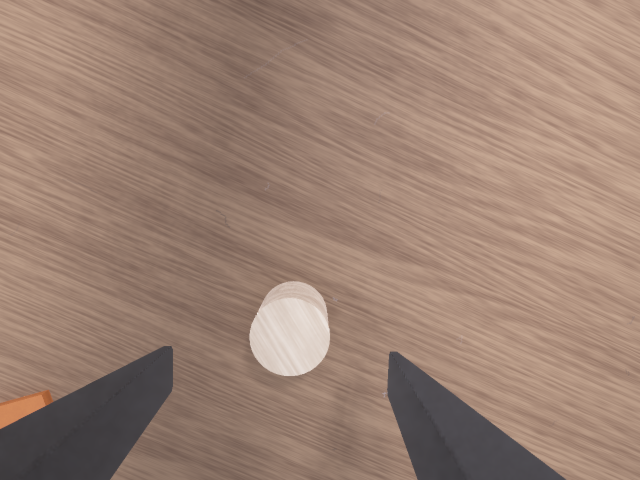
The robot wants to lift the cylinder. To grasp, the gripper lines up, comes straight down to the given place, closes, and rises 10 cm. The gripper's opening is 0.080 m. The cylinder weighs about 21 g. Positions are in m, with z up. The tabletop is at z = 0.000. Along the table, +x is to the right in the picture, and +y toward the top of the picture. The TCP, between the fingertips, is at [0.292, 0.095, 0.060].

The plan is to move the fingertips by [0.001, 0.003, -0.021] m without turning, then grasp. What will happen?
The fingers miss it, and close on air.

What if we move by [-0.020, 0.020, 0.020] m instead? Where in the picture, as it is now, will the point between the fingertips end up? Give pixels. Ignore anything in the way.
[210, 337]

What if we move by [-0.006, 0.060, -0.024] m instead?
[270, 207]

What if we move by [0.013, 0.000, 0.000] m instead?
[316, 369]
